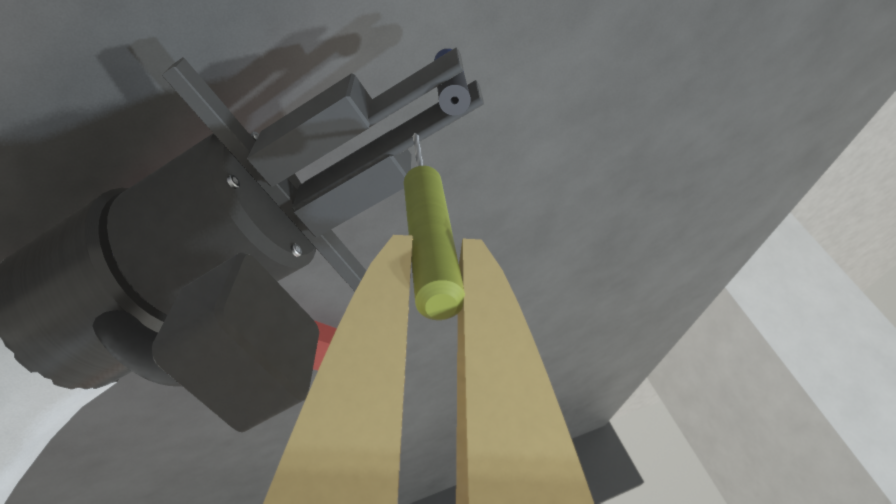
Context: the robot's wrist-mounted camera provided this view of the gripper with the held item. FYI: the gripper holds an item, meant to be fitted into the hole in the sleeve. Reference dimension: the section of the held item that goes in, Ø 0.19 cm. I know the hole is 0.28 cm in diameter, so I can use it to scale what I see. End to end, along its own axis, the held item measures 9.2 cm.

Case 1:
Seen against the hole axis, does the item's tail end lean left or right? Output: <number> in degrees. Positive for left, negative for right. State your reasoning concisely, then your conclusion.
Tip at x=415, y=133
50 mm back along its center line: x=426, y=207
If it were straight, that would be at x=417, y=207
The difference has a component of 8.5 px right
At about 3.76 px/mm, that's 8.5 / 3.76 = 2.3 mm
Its tail end leans asin(2.3 / 50) = 3° that way, so its tip points left
Answer: -3

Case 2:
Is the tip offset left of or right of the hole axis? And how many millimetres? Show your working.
Tip at x=415, y=133, hole at x=454, y=100
Gap along the axis ≈ 4.9 mm
Pushed straight in, it lands at x=414, y=127
Its miss has a component of 42.6 px left
Scale that way ≈ 2.98 px/mm
Offset = 42.6 / 2.98 = 14.3 mm
Answer: 14.3 mm left

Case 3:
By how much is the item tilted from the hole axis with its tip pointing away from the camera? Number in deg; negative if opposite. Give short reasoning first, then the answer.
If it were straight, the item would be seen about 23° from end-on
It's seen about 23° from end-on
Its tail end leans 23 - 23 = 0°
Answer: 0

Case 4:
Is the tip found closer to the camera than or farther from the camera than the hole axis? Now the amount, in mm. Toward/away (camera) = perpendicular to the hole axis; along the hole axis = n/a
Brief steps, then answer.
Tip at x=415, y=133, hole at x=454, y=100
Gap along the axis ≈ 4.9 mm
Pushed straight in, it lands at x=414, y=127
Its miss has a component of 22.7 px farther from the camera
Scale that way ≈ 2.84 px/mm
Offset = 22.7 / 2.84 = 8.0 mm
Answer: 8.0 mm farther
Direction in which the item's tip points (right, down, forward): [-0.10, -0.55, 0.83]
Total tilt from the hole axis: 3 degrees
